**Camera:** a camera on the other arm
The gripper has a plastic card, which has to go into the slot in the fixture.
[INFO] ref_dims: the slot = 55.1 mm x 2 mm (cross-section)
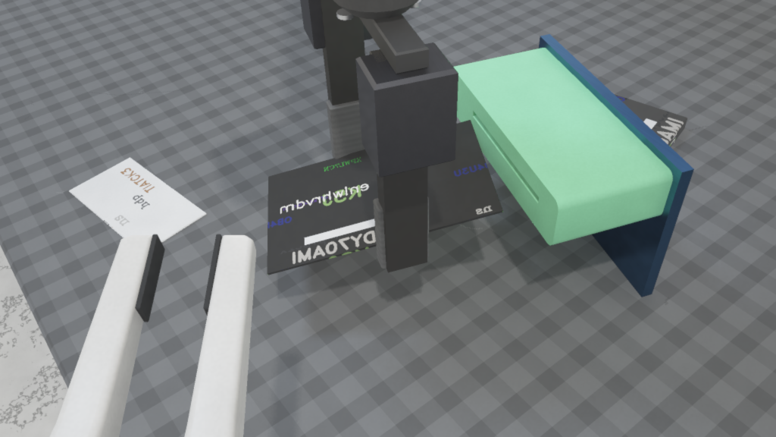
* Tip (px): (485, 162)
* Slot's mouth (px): (503, 153)
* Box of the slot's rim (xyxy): [473, 111, 537, 201]
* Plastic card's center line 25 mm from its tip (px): (421, 180)
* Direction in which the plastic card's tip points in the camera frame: [0.96, -0.26, -0.09]
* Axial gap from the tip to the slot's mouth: 5.4 mm
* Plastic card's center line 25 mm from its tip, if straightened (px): (422, 177)
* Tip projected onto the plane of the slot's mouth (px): (498, 159)

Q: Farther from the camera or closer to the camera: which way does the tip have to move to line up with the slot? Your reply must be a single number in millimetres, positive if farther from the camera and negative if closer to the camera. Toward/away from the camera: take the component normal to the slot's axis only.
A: -5.2

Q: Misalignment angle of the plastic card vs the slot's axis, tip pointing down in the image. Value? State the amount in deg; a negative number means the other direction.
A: -2

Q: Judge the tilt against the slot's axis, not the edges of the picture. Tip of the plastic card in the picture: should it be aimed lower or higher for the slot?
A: lower

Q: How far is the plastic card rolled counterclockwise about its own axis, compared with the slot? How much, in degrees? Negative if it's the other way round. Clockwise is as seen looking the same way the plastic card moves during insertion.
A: 0

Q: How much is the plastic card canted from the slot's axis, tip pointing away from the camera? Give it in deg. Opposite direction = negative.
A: -16
